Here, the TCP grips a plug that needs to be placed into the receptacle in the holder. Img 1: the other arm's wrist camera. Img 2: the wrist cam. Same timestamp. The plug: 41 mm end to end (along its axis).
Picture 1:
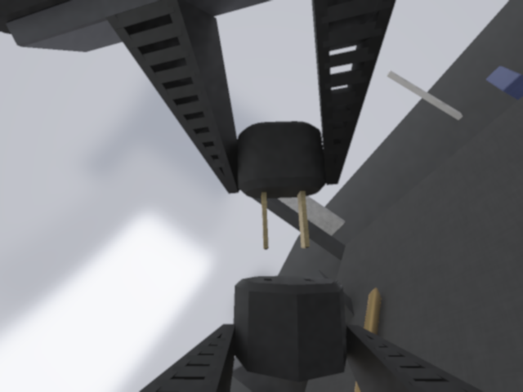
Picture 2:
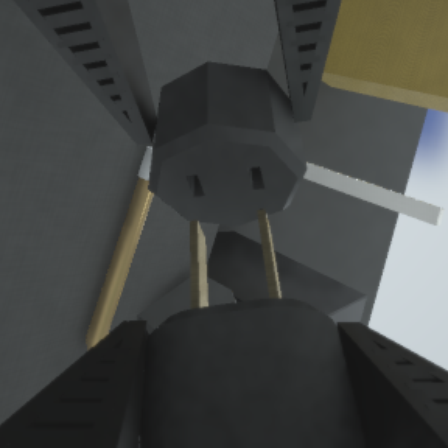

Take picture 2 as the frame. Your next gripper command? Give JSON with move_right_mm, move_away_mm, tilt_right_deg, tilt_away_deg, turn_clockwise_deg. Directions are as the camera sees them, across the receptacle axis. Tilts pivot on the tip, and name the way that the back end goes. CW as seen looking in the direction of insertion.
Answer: {"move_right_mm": -0.6, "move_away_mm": -0.1, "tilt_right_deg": -3, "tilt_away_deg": 1, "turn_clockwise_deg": 1}
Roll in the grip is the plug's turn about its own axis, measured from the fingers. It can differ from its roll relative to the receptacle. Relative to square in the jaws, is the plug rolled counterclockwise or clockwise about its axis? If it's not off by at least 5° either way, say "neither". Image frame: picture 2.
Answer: Counterclockwise
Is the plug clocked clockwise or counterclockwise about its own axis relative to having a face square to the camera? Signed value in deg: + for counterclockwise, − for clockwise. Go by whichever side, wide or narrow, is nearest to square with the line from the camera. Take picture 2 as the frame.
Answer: 8.6
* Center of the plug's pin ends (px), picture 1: [285, 248]
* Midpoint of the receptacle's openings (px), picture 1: [288, 279]
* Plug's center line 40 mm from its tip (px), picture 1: [278, 134]
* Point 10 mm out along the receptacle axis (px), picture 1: [287, 246]
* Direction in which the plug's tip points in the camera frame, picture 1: [0.04, 0.97, -0.23]
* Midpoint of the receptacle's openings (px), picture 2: [225, 182]
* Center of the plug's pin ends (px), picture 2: [230, 223]
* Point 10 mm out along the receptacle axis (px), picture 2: [226, 226]
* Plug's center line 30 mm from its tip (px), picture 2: [247, 412]
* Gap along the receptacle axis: 9.4 mm
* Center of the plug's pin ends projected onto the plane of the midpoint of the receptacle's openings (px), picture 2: [228, 182]
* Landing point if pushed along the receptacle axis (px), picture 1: [286, 279]
